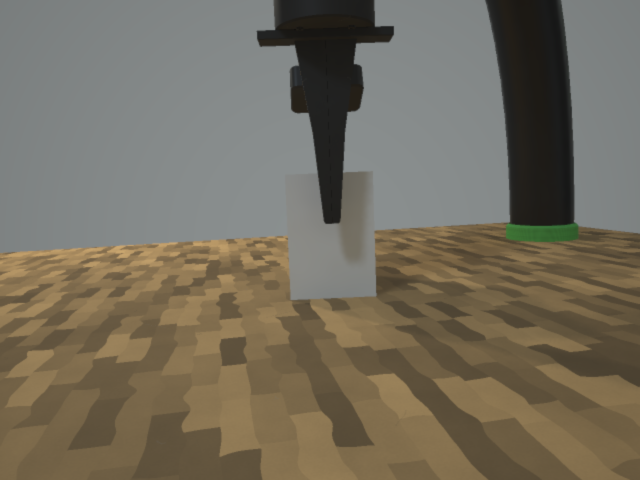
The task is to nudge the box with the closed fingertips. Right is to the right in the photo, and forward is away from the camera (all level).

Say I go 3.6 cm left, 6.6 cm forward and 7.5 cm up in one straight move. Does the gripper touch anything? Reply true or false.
true
